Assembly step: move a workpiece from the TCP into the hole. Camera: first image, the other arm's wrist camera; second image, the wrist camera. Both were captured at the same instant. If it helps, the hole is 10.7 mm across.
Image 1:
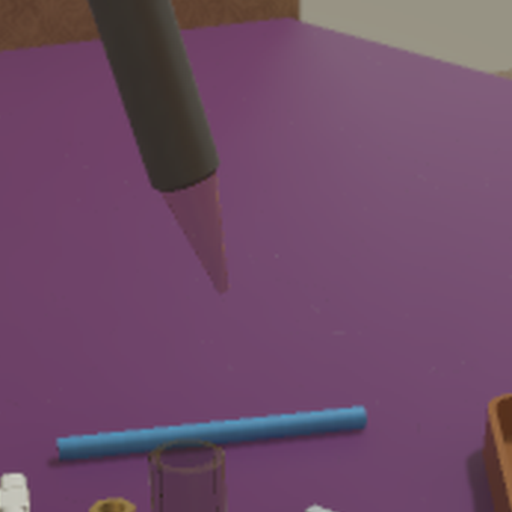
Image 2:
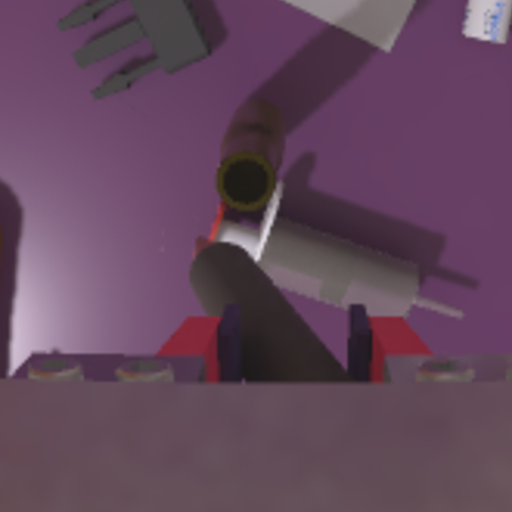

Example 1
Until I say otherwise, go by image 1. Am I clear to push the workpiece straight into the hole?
No. Tilt the workpiece's rear end 16.5° to the right, pivoting on its tip. Move the workpiece 7.7 mm to the left and 7.0 mm toward the viewer. Then guide it straight in.
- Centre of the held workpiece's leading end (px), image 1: (223, 291)
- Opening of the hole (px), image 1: (186, 454)
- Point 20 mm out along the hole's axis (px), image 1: (182, 352)
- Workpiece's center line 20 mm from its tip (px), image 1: (187, 180)
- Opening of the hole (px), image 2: (245, 181)
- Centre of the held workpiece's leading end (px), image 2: (199, 241)
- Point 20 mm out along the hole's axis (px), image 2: (241, 201)
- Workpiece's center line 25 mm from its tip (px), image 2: (227, 281)
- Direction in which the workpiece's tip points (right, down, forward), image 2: [-0.29, -0.28, 0.91]
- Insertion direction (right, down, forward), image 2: [-0.01, -0.26, 0.96]
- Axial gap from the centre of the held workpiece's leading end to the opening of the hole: 28.3 mm
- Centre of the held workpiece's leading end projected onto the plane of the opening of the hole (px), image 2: (210, 208)
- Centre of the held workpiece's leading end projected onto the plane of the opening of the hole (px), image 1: (226, 437)
